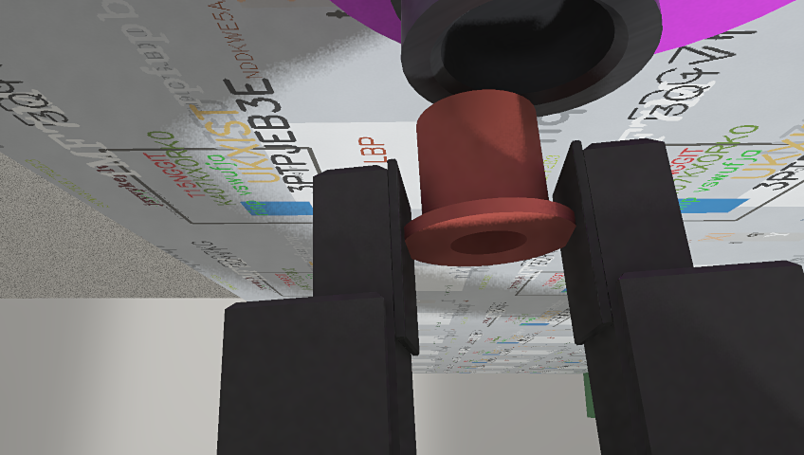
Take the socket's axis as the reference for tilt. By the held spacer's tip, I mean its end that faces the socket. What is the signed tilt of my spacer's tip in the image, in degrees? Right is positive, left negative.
-3°

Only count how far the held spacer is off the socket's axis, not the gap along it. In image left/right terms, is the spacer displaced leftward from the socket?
Yes

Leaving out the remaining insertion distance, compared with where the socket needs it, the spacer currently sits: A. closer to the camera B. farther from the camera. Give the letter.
B

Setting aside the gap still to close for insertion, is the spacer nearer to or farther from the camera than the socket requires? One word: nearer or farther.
farther

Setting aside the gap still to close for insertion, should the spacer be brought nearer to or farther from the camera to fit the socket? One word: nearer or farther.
nearer
